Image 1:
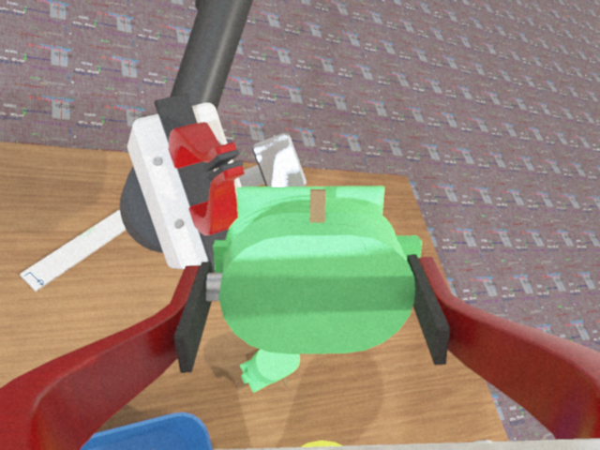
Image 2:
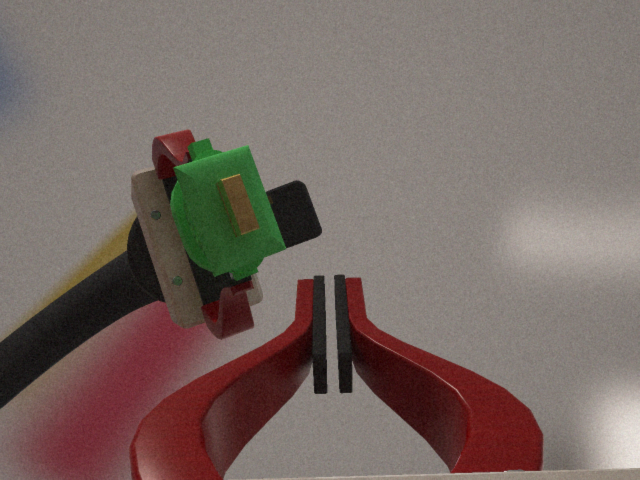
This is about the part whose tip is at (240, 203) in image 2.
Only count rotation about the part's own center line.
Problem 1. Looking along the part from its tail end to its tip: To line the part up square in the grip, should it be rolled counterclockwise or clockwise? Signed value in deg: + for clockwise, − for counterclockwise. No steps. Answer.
-3
